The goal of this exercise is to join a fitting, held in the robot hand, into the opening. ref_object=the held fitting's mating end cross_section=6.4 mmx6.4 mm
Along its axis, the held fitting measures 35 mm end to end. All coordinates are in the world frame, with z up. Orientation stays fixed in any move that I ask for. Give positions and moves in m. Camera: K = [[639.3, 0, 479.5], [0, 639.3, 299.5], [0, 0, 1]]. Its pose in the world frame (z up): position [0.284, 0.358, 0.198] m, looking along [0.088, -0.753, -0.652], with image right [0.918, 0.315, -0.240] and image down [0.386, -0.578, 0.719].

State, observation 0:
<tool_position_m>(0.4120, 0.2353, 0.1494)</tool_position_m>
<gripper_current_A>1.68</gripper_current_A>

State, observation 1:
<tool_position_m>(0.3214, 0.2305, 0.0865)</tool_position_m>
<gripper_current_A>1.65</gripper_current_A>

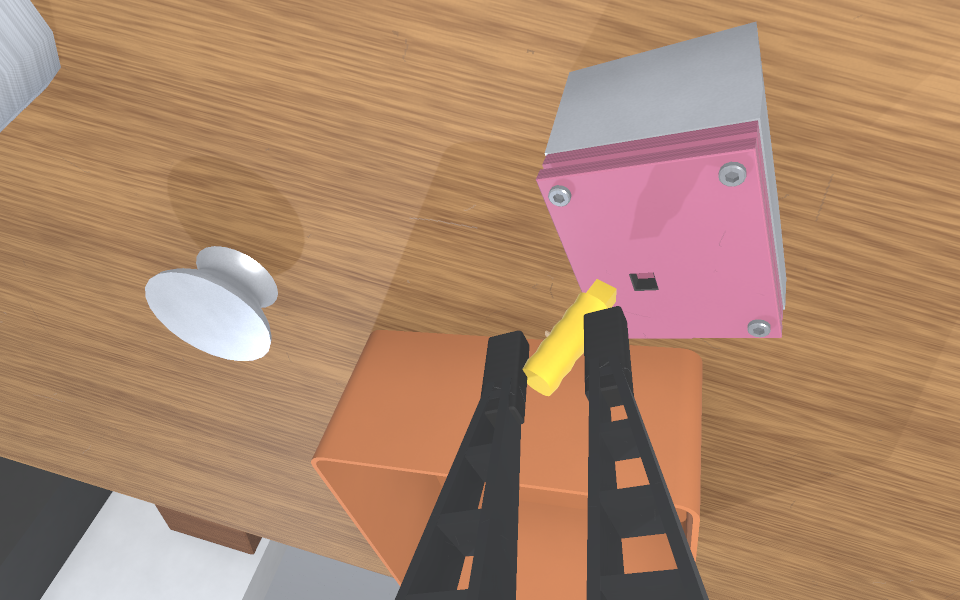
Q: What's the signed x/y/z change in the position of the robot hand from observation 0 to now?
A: (-0.0906, -0.0048, -0.0629)
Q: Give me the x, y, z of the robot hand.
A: (0.3214, 0.2305, 0.0865)
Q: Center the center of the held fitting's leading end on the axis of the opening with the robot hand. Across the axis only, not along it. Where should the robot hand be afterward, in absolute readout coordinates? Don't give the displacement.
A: (0.3318, 0.2294, 0.0871)
